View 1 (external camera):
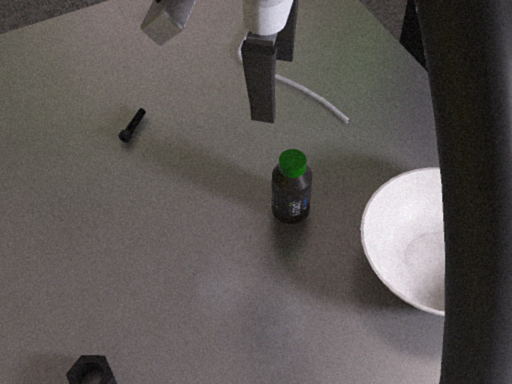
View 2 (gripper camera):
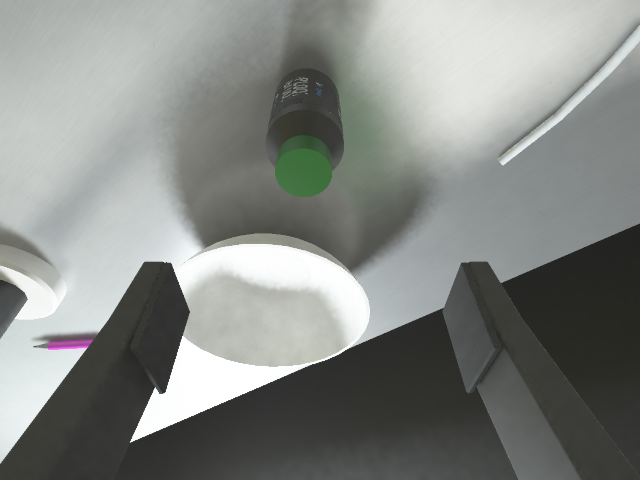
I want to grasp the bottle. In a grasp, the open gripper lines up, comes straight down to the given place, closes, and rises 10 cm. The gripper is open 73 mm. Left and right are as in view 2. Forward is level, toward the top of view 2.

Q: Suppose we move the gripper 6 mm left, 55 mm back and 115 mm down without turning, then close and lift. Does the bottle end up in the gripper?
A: No.

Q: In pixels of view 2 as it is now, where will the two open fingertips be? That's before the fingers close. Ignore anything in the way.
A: (246, 197) and (369, 197)

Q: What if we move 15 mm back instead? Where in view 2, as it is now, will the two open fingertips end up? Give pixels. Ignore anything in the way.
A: (194, 319) and (439, 319)

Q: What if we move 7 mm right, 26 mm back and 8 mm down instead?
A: (227, 319) and (446, 319)

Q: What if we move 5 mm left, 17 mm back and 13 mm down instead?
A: (188, 291) and (412, 291)

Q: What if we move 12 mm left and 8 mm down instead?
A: (146, 265) and (400, 265)

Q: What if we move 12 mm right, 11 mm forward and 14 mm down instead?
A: (226, 222) and (488, 222)

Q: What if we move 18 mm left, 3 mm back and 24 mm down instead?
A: (147, 236) and (372, 237)
